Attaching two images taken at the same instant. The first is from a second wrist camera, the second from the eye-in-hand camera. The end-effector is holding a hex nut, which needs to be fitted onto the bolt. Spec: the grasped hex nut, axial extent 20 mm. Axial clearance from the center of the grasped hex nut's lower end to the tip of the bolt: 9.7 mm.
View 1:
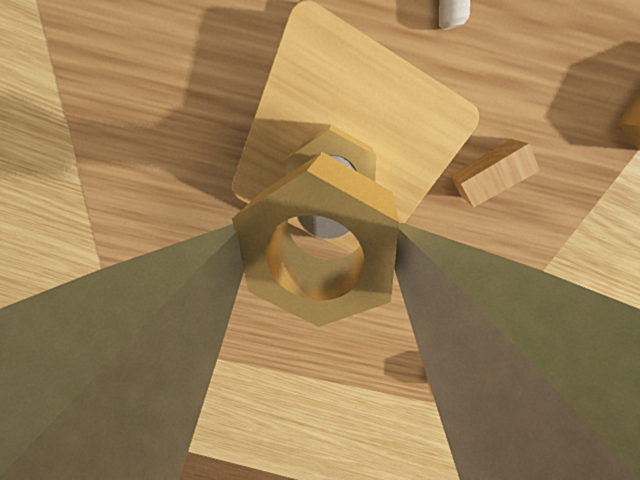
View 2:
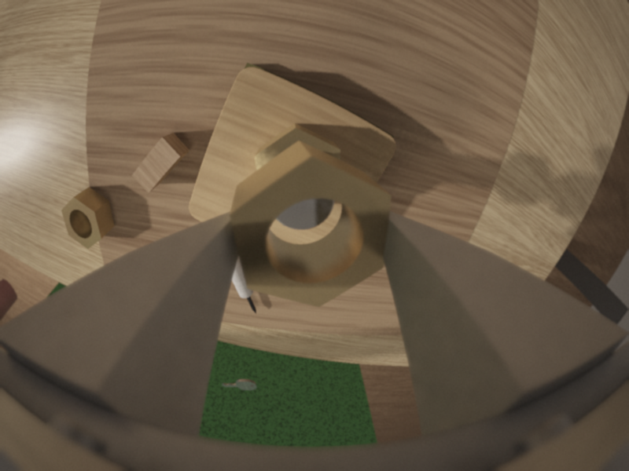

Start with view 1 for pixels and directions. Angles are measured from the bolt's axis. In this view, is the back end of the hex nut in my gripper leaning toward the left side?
Yes

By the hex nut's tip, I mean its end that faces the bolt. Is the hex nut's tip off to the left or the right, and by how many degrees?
The right, 6°
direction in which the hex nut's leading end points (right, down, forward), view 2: [-0.17, -0.48, 0.86]
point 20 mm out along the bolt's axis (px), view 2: (305, 229)
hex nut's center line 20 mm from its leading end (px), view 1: (314, 260)
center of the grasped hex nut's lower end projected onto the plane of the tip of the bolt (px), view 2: (302, 198)
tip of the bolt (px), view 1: (327, 210)
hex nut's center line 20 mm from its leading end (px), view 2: (315, 243)
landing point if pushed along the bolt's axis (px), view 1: (327, 213)

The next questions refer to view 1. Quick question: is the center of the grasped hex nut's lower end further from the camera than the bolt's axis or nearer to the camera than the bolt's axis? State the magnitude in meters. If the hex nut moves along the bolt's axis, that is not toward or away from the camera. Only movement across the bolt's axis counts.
further, 0.0012 m

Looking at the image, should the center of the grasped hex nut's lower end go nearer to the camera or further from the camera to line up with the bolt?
nearer
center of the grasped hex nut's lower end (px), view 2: (303, 210)
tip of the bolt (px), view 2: (302, 202)
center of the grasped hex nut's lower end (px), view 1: (326, 226)
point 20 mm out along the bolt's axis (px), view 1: (324, 238)
